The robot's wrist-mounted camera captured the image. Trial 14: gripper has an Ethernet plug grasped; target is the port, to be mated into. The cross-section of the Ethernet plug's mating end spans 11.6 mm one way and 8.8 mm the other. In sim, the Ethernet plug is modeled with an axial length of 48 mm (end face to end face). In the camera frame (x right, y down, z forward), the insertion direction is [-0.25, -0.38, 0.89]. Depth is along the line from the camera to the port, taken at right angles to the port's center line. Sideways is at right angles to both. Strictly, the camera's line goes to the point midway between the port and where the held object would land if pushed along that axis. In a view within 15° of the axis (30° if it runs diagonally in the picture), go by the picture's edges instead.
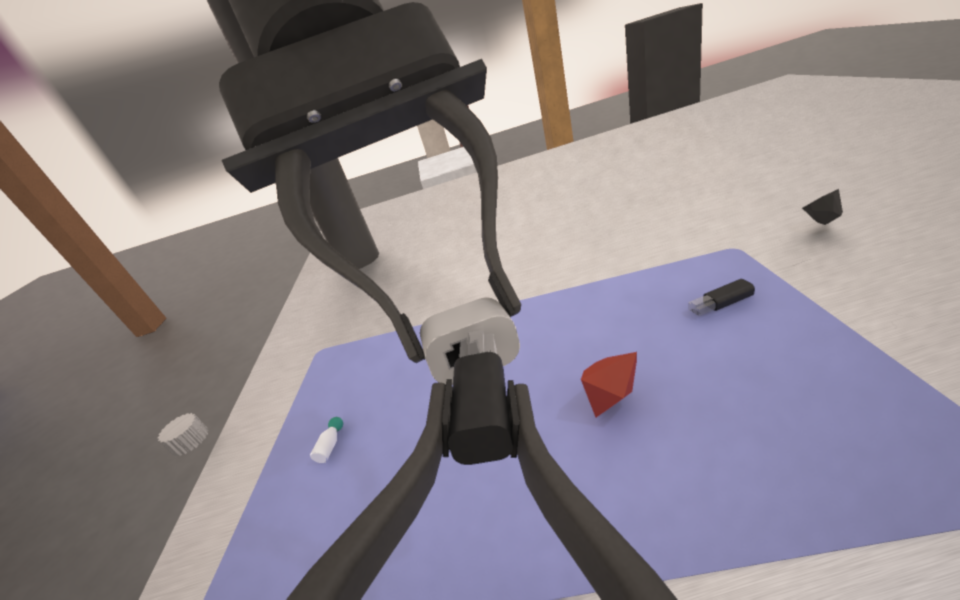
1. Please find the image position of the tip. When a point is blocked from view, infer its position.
[478, 343]
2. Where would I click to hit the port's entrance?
[463, 354]
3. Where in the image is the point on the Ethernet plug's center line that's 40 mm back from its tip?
[480, 422]
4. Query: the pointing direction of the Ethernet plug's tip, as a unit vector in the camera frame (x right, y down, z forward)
[-0.01, -0.41, 0.91]
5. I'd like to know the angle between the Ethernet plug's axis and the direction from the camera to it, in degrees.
31.2 deg
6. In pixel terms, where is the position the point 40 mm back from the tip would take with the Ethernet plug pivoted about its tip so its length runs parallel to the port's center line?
[515, 416]
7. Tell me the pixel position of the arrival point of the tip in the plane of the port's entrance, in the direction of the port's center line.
[476, 338]
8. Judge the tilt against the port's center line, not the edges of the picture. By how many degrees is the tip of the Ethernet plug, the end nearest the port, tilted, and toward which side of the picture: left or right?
13.3° to the right
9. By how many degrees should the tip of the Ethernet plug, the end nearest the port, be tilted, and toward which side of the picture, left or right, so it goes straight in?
13.3° to the left
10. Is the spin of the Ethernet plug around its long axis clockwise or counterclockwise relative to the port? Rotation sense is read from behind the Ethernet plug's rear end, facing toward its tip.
clockwise
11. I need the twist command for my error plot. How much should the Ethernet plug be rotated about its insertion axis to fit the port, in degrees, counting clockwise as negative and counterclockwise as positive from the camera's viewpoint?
3.3°
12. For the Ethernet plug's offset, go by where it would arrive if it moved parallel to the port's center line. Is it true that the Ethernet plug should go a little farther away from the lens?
Yes
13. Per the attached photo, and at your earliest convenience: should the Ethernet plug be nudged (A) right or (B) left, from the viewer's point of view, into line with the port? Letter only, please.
B
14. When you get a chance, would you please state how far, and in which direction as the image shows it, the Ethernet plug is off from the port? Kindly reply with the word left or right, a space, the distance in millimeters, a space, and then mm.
right 6.8 mm
